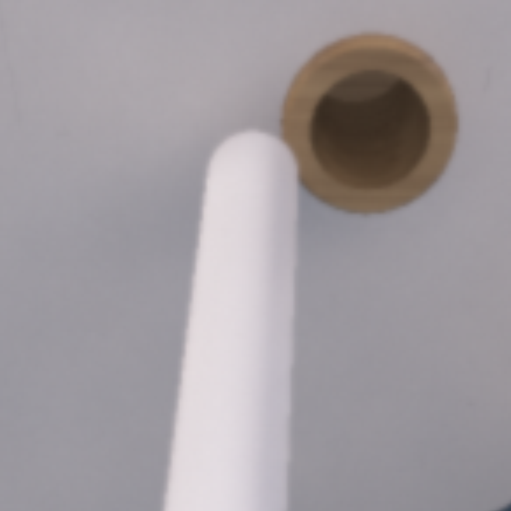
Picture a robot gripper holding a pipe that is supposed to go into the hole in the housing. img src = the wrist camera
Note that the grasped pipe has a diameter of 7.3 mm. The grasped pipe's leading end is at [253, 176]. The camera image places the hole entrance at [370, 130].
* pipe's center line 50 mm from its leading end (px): [231, 446]
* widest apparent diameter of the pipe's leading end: 90 px
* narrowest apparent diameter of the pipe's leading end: 87 px
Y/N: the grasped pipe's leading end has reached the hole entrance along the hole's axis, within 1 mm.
yes
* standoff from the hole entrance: 0 mm
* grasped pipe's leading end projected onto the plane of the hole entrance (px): [253, 174]
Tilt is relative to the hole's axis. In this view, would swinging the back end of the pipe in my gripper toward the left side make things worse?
Yes
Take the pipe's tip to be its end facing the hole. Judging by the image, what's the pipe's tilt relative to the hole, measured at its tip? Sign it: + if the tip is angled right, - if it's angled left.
2.4°
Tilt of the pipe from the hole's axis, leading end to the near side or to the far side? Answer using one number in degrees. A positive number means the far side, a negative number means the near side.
+0.4
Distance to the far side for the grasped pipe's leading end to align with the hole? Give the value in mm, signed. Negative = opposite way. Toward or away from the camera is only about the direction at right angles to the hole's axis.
-2
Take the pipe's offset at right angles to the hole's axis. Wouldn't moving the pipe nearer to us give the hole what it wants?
Yes
